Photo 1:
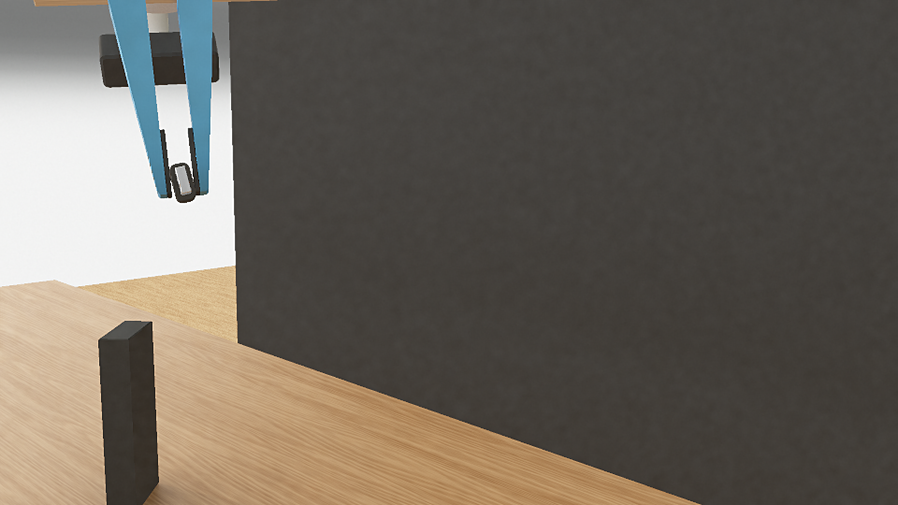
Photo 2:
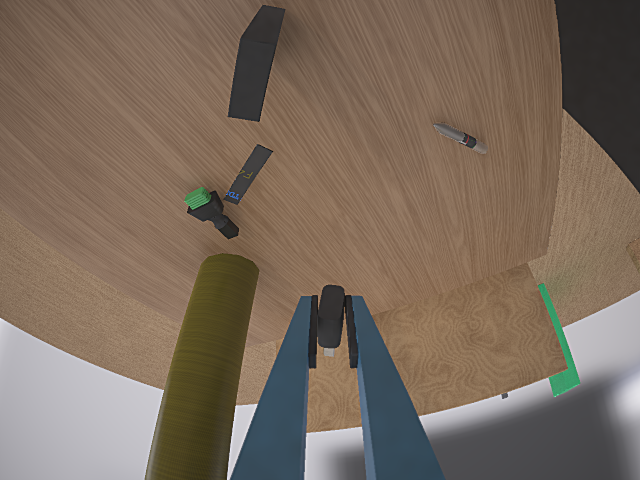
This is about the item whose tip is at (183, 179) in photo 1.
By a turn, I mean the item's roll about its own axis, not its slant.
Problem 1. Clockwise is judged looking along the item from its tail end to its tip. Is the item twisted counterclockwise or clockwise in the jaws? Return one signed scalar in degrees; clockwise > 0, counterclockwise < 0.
9
